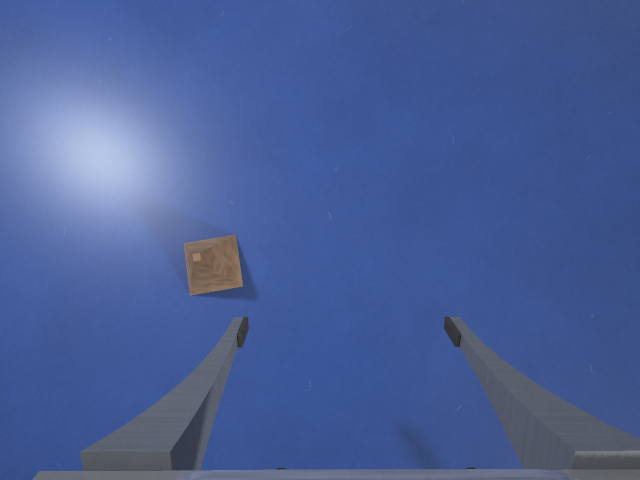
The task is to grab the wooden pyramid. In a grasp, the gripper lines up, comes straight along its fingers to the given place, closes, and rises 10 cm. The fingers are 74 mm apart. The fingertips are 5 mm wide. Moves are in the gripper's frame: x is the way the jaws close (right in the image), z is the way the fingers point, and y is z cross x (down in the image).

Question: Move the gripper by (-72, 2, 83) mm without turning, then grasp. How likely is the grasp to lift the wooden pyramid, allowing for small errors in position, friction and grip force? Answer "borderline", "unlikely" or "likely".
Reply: likely
